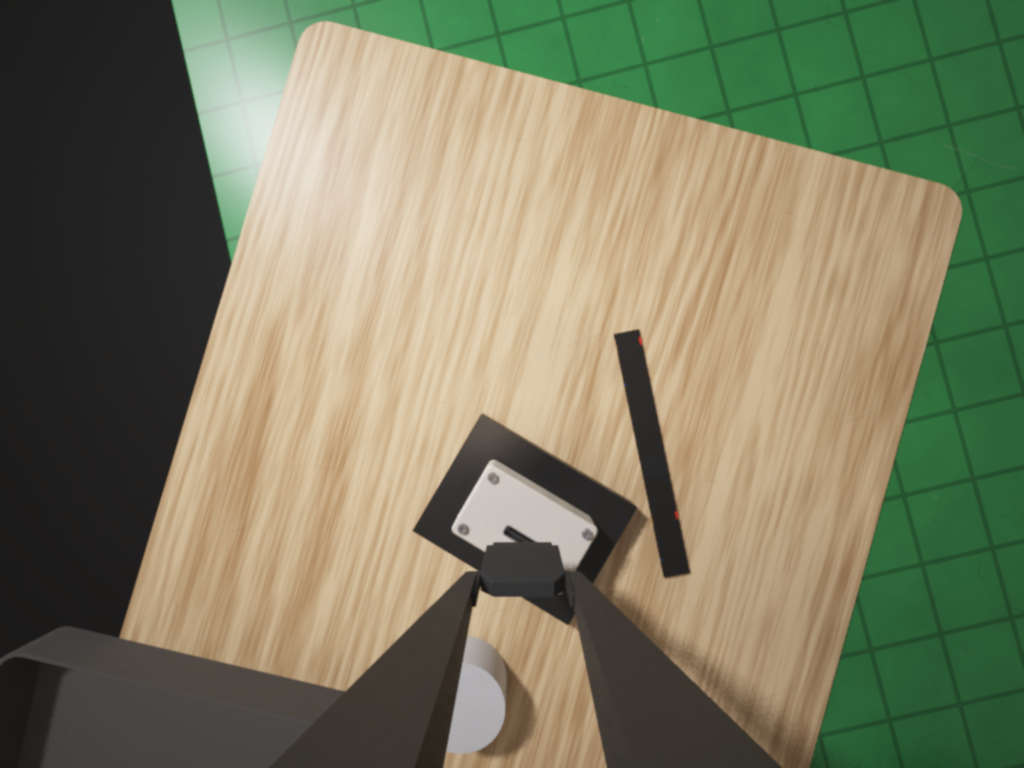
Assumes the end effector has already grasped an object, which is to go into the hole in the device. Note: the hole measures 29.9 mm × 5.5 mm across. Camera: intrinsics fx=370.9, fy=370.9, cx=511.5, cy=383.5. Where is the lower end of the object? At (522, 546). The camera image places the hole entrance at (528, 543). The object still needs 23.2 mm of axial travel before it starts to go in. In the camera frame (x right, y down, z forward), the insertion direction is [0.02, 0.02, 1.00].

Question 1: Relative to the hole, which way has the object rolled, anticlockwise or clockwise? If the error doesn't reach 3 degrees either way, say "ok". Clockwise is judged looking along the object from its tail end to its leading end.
anticlockwise

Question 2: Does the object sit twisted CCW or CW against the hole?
It sits twisted 31.0° CCW.

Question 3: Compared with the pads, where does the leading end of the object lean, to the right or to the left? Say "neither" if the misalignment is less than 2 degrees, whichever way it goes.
neither

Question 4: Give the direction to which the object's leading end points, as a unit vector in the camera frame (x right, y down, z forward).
[0.02, 0.02, 1.00]

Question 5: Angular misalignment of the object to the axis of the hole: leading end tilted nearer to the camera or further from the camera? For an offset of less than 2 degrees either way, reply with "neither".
neither

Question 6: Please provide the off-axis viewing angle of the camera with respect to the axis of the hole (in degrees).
22.1

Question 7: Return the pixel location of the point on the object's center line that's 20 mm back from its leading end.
(522, 565)

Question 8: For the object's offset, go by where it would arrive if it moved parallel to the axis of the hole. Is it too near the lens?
Yes

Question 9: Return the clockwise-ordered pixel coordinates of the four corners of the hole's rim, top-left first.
(507, 524), (553, 552), (548, 561), (502, 533)

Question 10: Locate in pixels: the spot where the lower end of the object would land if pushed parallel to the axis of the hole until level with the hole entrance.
(522, 529)
